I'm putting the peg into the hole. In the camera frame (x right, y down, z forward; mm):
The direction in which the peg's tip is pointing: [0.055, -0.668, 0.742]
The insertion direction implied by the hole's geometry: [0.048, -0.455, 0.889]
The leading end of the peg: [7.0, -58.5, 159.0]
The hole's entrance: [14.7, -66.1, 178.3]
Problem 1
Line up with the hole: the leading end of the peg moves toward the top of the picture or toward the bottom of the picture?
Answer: Down
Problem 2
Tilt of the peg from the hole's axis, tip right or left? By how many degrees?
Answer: Right, 1°
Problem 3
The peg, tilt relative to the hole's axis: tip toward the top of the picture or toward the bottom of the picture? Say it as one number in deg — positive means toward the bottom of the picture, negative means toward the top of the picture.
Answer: -15
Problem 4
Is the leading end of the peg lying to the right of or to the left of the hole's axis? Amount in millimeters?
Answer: Left, 7 mm
